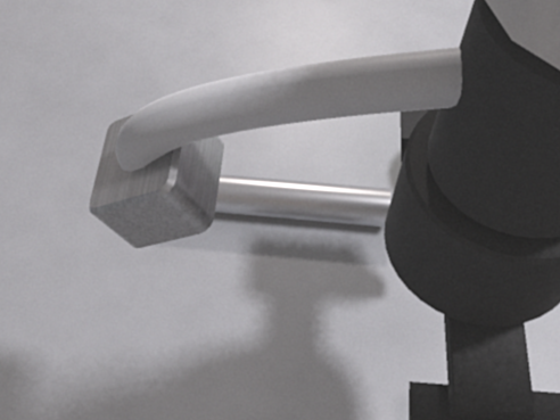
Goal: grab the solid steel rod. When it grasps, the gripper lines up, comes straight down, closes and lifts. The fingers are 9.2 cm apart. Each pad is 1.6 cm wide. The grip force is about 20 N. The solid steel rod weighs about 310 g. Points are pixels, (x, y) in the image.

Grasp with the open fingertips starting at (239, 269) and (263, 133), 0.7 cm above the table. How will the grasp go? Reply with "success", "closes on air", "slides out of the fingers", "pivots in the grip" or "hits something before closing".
success
